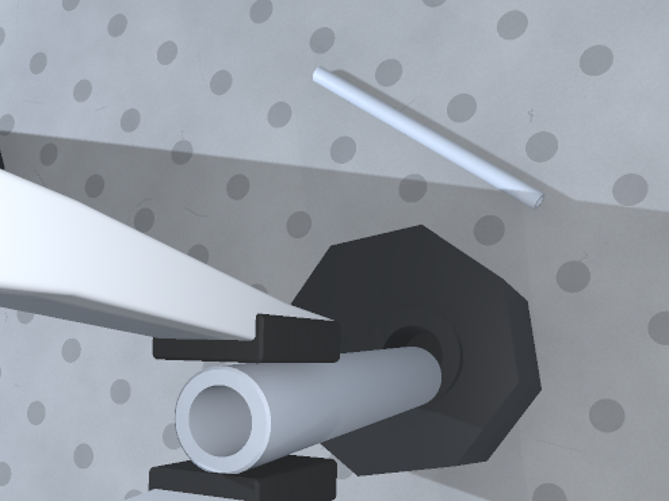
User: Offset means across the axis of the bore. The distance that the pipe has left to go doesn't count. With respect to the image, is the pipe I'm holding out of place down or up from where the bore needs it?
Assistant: down
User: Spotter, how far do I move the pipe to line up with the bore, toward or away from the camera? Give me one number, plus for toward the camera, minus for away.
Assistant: -2 mm
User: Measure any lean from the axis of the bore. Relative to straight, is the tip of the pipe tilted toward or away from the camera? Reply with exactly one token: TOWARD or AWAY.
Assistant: AWAY
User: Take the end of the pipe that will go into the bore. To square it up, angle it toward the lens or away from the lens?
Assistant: Toward the lens
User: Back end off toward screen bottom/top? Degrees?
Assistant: Toward screen bottom, 6°
